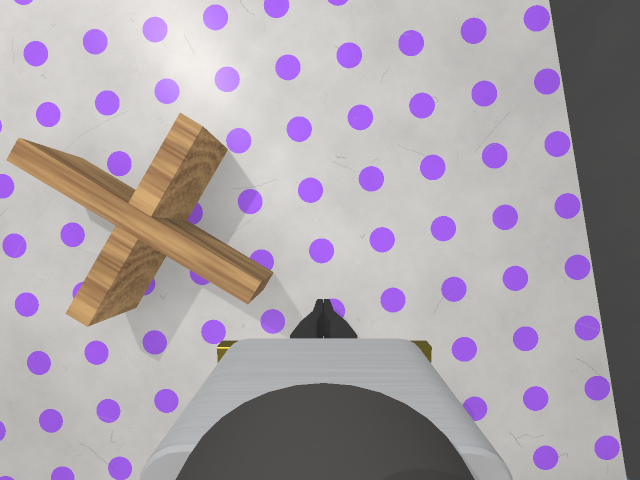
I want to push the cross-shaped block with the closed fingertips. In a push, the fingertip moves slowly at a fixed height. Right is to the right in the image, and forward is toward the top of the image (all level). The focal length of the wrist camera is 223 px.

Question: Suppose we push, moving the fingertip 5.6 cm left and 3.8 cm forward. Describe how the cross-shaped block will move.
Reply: It slides along with almost no turn.
